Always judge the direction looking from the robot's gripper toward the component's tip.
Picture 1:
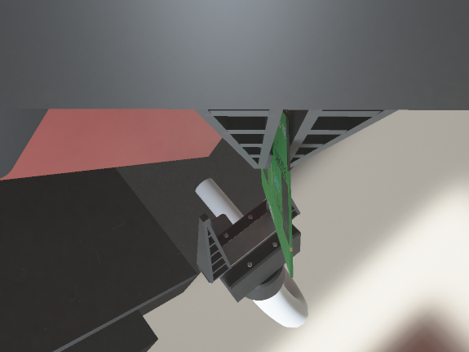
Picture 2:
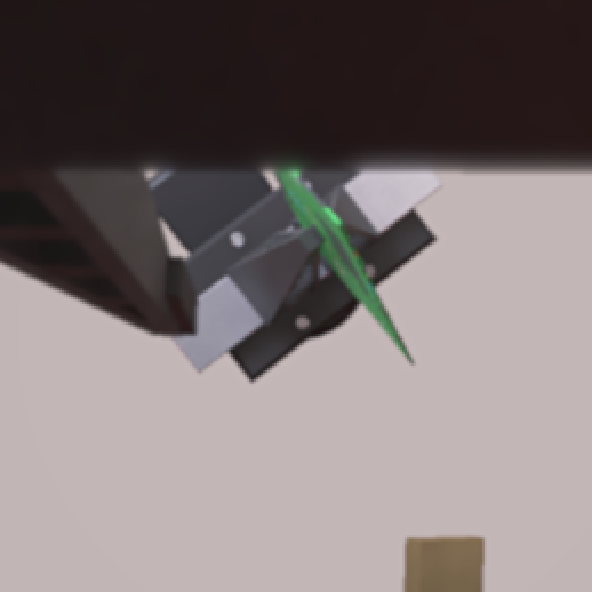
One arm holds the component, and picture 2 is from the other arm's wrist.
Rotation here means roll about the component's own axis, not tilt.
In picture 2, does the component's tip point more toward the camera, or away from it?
Toward

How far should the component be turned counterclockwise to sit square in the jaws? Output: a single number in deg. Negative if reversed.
-3.9

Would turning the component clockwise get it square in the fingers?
Yes
